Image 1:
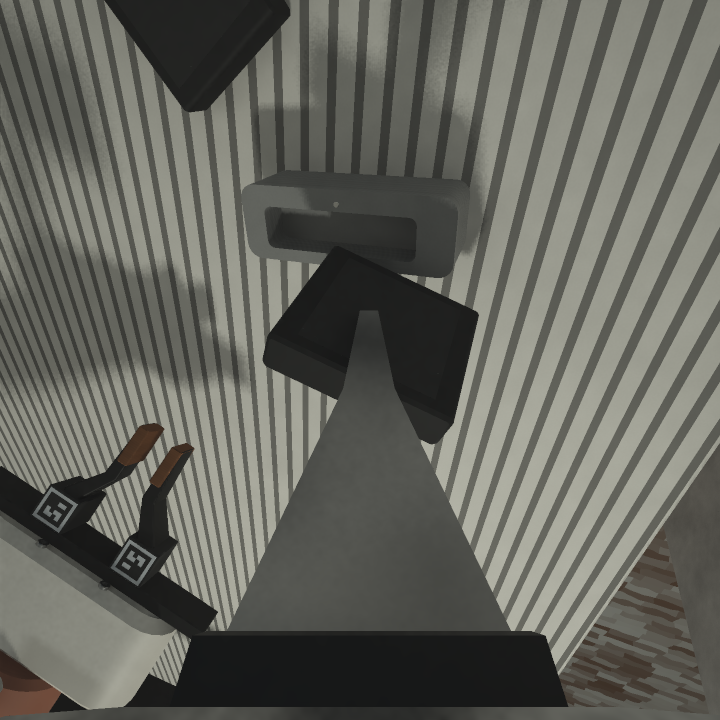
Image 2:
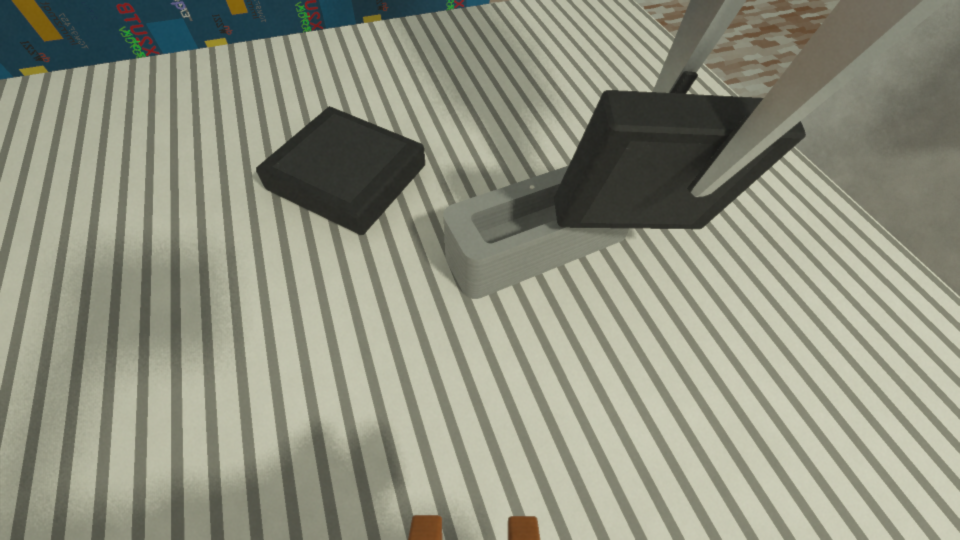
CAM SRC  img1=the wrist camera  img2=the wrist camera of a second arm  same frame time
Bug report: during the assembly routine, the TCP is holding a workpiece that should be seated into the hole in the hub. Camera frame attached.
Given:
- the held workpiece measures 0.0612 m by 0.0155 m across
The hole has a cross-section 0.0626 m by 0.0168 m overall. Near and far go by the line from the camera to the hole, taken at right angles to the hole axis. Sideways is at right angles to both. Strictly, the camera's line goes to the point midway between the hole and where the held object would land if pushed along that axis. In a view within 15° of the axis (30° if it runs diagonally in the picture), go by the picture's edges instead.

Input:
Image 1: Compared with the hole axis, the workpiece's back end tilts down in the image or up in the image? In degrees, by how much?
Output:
9.8 deg down
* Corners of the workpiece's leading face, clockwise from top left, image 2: (555, 198), (691, 201), (699, 228), (559, 226)
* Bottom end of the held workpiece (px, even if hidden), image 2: (628, 213)
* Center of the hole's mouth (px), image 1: (337, 233)
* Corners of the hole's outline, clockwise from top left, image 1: (263, 206), (417, 218), (415, 262), (268, 247)

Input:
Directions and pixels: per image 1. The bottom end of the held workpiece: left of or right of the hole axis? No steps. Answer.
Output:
Right

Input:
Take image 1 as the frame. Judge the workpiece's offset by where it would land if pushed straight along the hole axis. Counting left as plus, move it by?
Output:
27 mm

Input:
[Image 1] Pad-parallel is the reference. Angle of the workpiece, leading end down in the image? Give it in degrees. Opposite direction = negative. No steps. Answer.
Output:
-11.9

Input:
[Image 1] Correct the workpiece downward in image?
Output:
No

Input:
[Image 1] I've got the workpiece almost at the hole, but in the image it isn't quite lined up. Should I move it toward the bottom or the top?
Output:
top
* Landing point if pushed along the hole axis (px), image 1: (403, 288)
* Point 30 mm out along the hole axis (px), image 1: (304, 260)
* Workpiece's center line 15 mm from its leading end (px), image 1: (390, 314)

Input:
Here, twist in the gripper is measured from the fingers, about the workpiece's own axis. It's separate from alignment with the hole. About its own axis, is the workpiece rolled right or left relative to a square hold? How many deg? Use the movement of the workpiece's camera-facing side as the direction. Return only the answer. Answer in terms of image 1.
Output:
22.2 deg right
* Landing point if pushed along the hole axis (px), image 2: (625, 218)
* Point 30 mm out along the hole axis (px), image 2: (558, 149)
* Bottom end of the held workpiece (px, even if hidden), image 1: (401, 291)

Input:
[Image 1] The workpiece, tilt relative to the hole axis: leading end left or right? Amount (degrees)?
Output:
0.4 deg left

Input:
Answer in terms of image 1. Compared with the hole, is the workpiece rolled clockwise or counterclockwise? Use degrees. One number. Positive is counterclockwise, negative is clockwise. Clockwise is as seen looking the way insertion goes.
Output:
-22.3
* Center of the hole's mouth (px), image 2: (545, 205)
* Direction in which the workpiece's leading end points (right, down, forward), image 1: [0.31, -0.65, 0.70]
